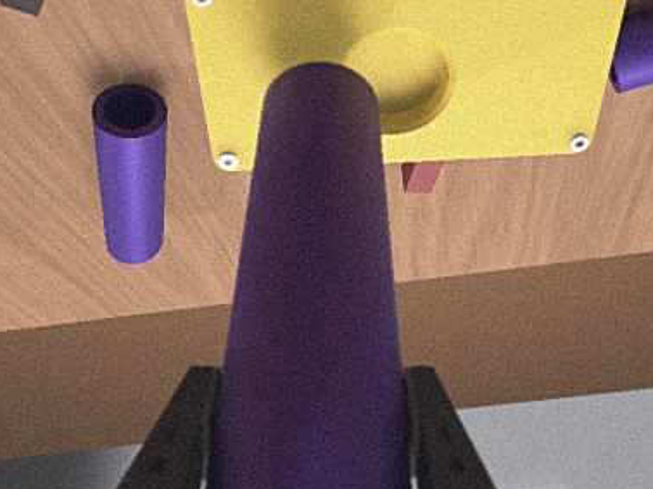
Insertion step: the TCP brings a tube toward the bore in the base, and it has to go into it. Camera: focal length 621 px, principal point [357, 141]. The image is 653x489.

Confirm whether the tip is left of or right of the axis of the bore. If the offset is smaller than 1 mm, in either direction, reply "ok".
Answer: Left
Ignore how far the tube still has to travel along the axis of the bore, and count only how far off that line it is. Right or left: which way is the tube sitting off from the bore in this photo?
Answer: left
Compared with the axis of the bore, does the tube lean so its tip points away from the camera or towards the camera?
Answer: Towards
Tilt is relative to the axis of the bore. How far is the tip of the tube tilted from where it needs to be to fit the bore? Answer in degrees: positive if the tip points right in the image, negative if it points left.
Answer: +3°
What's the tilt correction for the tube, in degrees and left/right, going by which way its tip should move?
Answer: 3° left
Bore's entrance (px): [395, 84]
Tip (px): [320, 110]
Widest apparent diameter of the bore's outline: 110 px
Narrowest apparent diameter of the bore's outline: 95 px
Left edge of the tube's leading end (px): [263, 116]
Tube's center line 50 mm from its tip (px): [317, 229]
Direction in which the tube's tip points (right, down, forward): [-0.03, -0.64, 0.77]
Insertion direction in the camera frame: [-0.07, -0.56, 0.82]
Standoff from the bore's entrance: 1.5 cm
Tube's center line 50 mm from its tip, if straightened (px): [324, 214]
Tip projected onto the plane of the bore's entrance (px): [320, 87]
